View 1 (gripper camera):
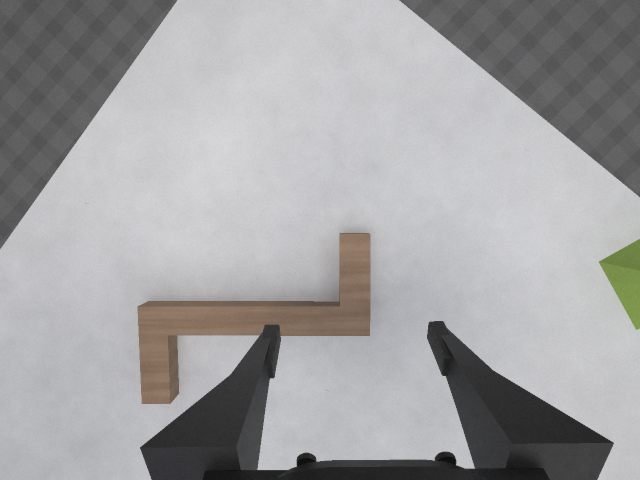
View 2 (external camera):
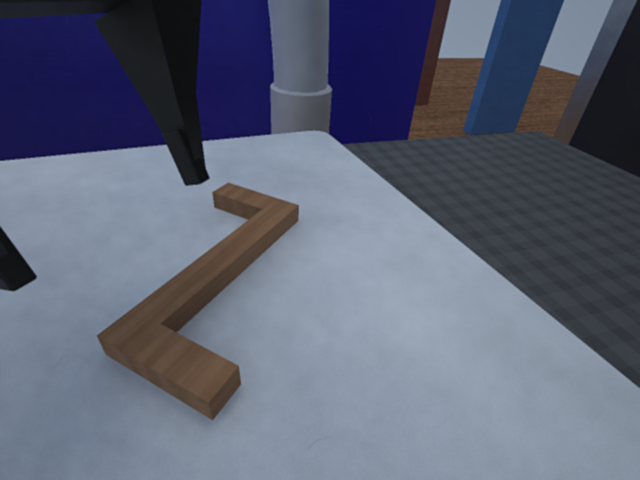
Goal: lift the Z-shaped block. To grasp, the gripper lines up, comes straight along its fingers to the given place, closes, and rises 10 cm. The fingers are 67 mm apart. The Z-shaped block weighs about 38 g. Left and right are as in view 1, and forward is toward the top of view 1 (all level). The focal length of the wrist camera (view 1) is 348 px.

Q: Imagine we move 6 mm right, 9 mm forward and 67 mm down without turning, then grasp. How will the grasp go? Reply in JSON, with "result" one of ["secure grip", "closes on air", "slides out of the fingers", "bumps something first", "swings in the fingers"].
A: {"result": "secure grip"}

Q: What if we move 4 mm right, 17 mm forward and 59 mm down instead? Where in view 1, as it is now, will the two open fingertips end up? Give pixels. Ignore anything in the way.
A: [299, 273] and [407, 271]

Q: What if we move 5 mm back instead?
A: [280, 343] and [427, 341]
